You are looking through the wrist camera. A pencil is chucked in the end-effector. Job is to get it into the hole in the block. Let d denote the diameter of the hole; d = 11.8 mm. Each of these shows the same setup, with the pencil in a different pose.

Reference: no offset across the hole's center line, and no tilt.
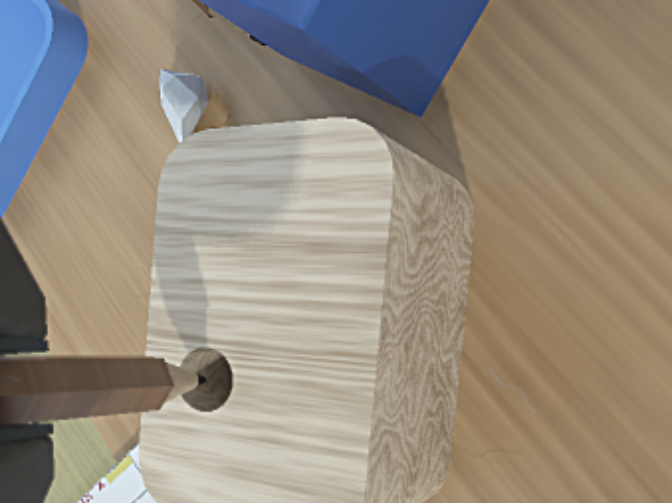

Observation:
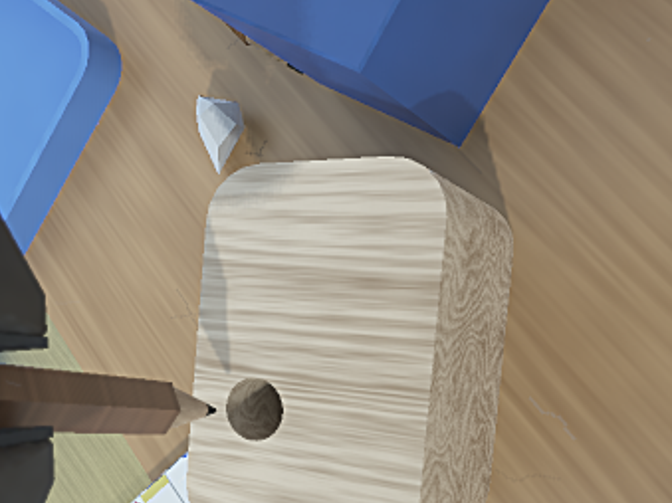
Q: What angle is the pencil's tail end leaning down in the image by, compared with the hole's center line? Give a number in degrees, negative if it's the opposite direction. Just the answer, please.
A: -5
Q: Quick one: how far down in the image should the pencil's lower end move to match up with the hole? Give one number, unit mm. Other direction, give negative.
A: 0.6

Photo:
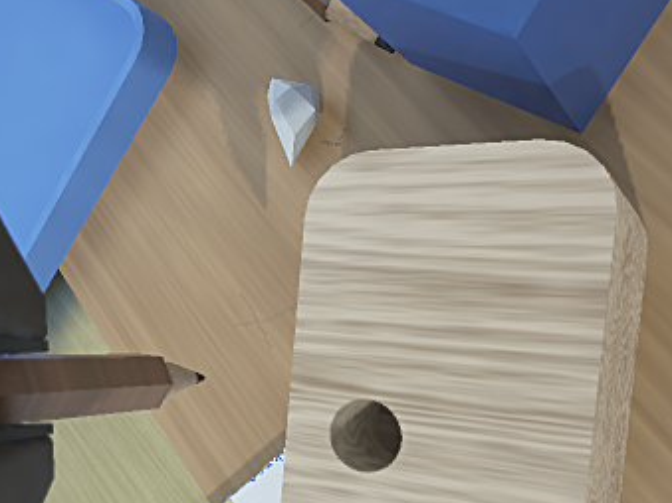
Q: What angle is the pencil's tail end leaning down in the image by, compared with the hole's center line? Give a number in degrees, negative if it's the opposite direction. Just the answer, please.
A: 0
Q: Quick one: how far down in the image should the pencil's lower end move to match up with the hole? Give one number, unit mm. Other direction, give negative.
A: 12.9

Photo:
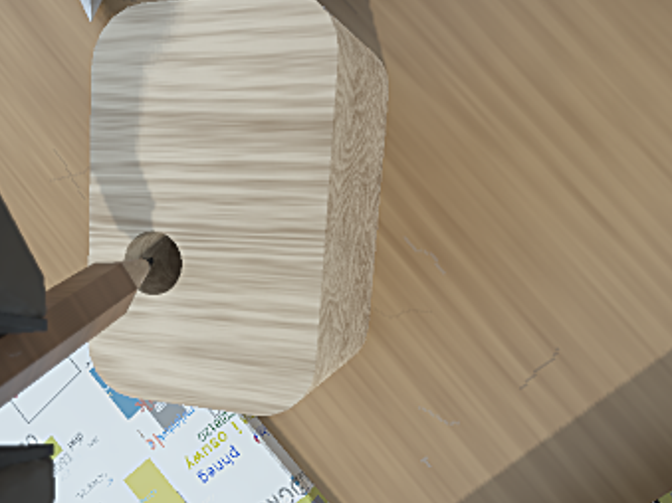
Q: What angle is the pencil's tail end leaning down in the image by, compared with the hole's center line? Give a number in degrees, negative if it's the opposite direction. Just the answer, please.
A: 12
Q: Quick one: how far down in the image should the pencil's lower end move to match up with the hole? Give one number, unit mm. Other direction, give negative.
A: 0.6

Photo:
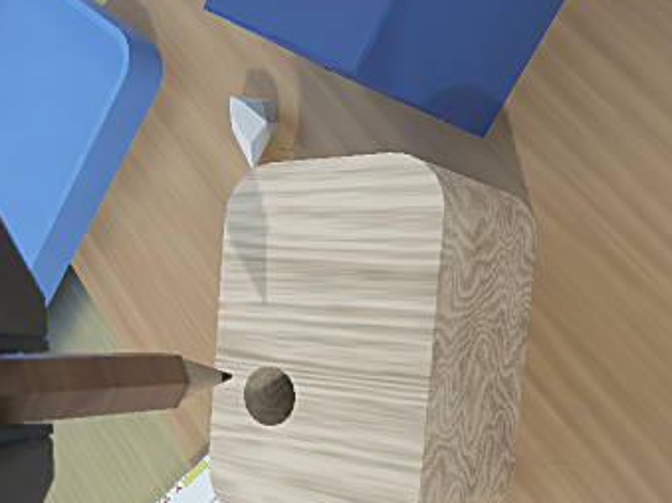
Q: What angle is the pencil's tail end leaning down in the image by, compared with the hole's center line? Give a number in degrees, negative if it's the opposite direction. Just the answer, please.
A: 0
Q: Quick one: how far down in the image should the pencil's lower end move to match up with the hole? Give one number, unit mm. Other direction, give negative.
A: 4.2

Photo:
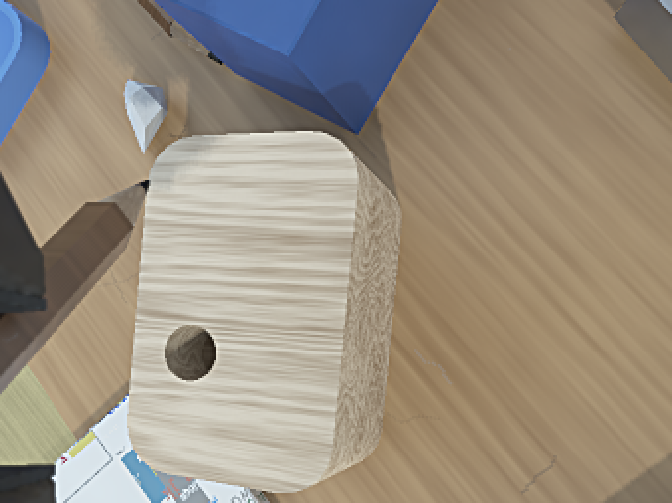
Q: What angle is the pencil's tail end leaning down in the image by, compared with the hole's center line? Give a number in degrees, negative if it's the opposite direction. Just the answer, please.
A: 34
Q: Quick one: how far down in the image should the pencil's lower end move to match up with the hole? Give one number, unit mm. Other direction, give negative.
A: 29.9

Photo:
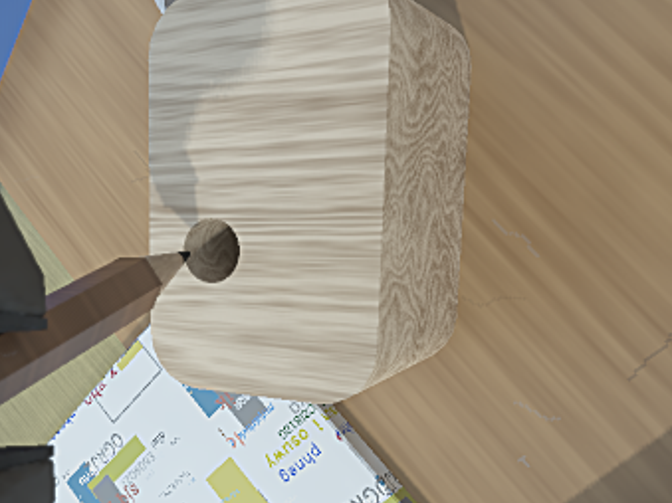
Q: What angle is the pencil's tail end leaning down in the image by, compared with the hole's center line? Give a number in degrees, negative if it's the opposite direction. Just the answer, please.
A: 13
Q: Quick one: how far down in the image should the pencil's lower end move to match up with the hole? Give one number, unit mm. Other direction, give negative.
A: -0.1

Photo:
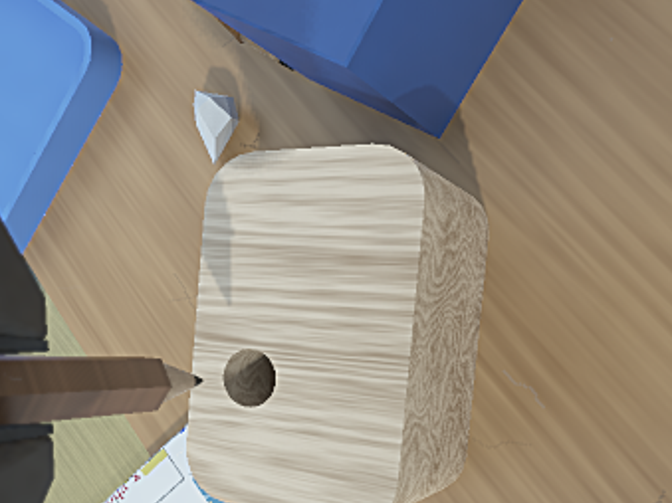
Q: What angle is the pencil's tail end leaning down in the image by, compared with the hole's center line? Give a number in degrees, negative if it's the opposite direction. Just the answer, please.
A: 0
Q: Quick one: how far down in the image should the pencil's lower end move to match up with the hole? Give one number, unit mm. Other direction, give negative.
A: 0.0
